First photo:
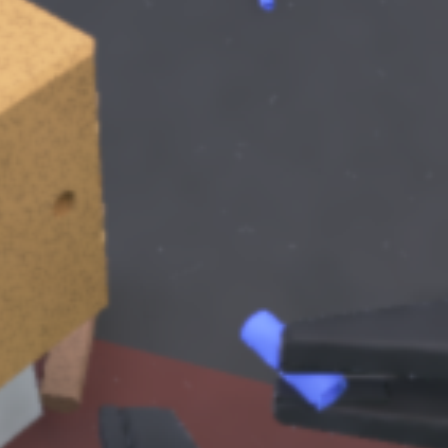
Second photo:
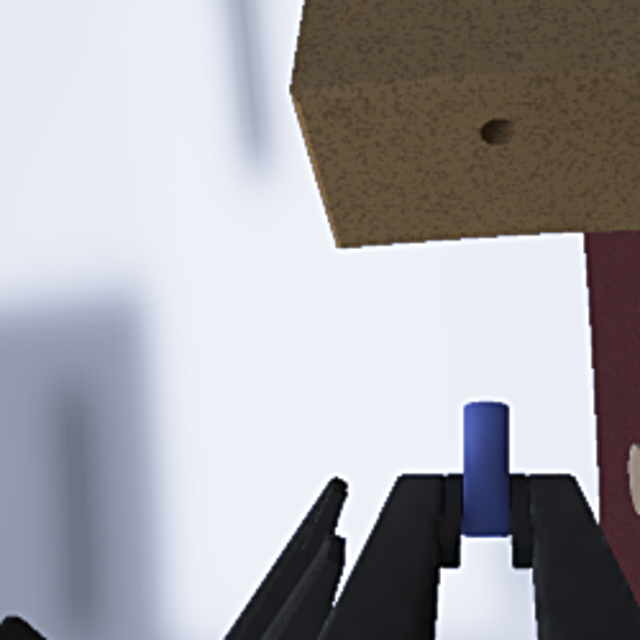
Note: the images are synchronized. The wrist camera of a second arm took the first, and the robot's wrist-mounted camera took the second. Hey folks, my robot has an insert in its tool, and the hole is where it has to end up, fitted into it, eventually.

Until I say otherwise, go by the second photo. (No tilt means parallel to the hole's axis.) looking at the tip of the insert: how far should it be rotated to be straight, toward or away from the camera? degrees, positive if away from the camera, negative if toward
+8°

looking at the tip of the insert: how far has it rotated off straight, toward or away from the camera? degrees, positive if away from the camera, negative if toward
-8°

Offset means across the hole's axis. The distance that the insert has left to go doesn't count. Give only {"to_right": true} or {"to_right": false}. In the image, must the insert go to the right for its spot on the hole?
{"to_right": true}

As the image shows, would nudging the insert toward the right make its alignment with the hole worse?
No

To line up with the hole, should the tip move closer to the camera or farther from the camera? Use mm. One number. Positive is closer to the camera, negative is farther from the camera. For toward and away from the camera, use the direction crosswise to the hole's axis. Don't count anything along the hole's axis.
-0.6

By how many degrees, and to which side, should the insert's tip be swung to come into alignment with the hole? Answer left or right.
5 degrees, left

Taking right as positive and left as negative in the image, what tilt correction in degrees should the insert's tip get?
-5°
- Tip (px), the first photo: (255, 325)
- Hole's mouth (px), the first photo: (63, 204)
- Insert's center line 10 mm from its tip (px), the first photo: (296, 362)
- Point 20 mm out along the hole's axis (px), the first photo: (128, 253)
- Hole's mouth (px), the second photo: (498, 131)
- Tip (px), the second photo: (486, 406)
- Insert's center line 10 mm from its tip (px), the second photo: (486, 478)
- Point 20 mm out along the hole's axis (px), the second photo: (509, 221)
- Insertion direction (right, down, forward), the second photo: [-0.08, -0.89, 0.44]
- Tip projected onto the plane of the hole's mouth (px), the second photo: (463, 133)
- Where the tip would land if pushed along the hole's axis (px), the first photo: (62, 183)

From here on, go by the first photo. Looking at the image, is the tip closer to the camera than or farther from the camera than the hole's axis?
Closer

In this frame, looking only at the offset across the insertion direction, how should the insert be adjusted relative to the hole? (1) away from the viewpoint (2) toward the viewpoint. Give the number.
1
